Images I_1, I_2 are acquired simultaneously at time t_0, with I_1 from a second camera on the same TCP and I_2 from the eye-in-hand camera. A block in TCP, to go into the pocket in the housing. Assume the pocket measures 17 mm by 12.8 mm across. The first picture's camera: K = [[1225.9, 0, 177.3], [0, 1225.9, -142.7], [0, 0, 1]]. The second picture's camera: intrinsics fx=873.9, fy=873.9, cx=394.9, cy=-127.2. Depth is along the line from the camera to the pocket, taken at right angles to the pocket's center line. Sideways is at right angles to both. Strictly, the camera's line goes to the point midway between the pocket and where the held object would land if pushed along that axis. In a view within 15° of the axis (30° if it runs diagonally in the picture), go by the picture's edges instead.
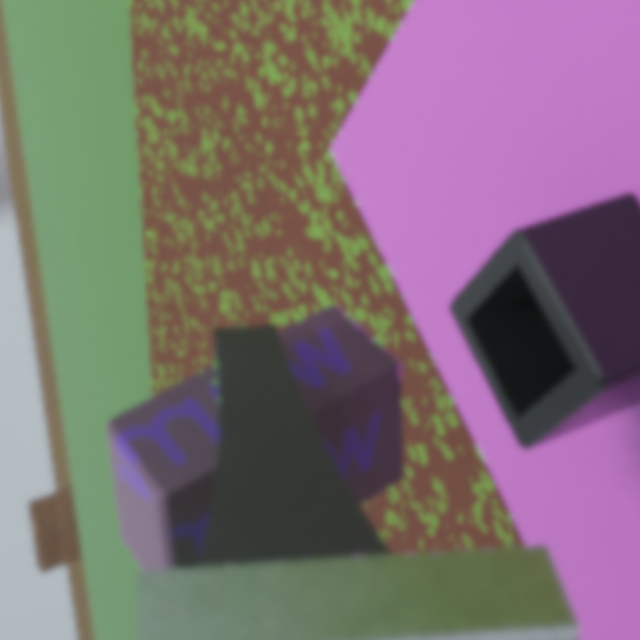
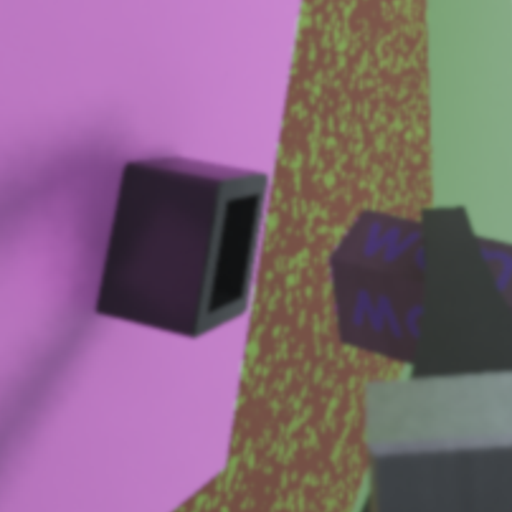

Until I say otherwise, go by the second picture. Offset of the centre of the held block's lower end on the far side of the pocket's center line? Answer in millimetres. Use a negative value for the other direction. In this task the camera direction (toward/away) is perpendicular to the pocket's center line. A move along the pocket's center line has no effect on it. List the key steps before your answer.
The second picture: leading end at (349, 273), pocket at (235, 250)
The first picture: leading end at (371, 387), pocket at (517, 342)
Let g be the gap along the axis, d the offset away from the second picture's camera, and s the offset downward in the second picture
s ≈ -0.4 mm
In the second picture it looks 18.3 mm out along the axis: 0.91 g + 0.41 d = 18.3
In the first picture it looks -0.9 mm across the axis (down is positive): -1.0 d + 0.03 s = -0.9
Solving: g = 19.7 mm, d = 0.9 mm
=> 0.9

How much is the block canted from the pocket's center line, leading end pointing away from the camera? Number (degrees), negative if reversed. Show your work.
If it were straight, the block would be seen about 73° from end-on
It's seen about 66° from end-on
Its rear end leans 73 - 66 = 7° nearer to the camera, so its leading end points further from the camera
=> 7

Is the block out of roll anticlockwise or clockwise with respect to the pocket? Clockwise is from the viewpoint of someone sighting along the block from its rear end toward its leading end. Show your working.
Across its leading end, its midline runs from (333, 297) to (364, 251)
Matched to the pocket, that would run from (333, 278) to (364, 268)
So it's rolled about 32° anticlockwise
=> anticlockwise

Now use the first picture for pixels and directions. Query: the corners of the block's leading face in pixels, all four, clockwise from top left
(339, 308), (401, 362), (404, 468), (345, 410)

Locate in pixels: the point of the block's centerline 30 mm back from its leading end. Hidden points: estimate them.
(141, 517)

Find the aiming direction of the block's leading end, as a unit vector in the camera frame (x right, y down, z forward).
[0.85, -0.24, 0.46]

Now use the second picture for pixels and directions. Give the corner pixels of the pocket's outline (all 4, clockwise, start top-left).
(226, 200), (260, 192), (243, 298), (206, 314)

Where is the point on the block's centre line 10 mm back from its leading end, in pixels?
(406, 289)

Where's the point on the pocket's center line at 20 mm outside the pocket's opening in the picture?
(349, 276)

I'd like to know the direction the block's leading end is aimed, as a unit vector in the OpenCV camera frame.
[-0.90, -0.04, 0.43]

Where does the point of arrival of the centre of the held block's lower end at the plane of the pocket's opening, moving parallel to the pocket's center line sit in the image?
(237, 248)

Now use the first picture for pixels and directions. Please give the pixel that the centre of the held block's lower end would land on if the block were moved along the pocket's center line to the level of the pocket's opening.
(512, 335)

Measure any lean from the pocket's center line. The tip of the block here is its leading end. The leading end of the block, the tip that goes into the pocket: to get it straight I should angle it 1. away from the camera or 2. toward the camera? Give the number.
2

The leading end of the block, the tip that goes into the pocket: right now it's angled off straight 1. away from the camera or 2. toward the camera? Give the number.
1
